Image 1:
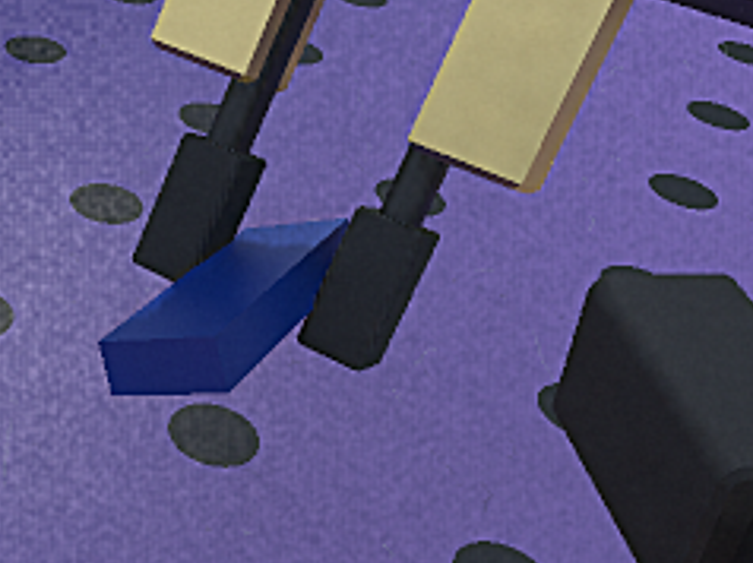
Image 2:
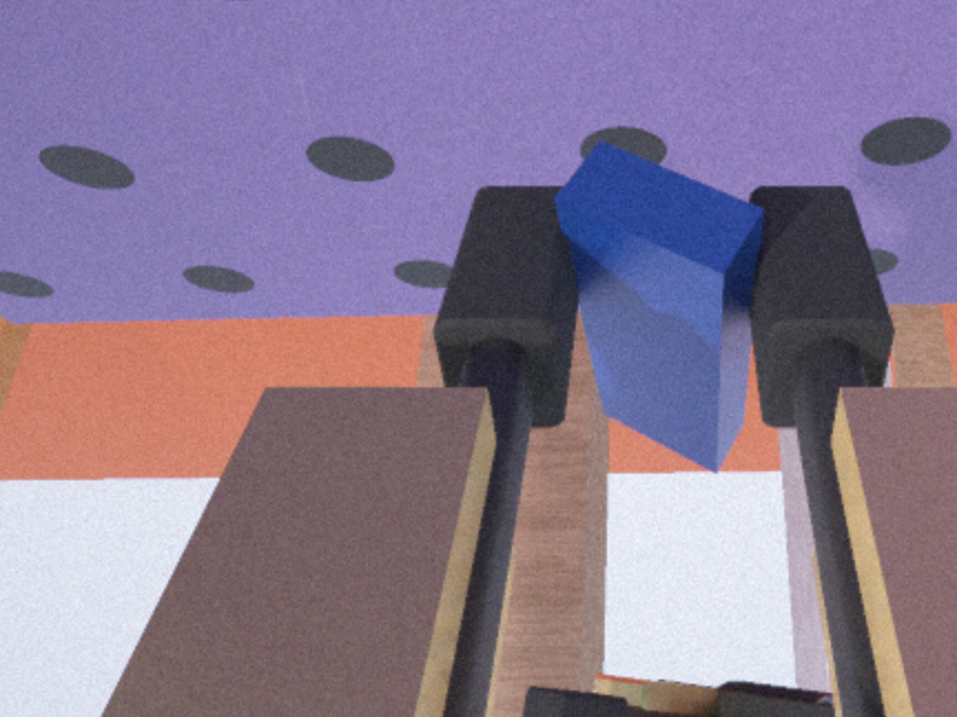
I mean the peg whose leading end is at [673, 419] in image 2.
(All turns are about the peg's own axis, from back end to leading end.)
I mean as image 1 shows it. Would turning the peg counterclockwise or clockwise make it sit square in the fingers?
Clockwise
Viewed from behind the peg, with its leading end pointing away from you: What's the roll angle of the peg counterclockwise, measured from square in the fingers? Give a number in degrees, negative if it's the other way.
-30
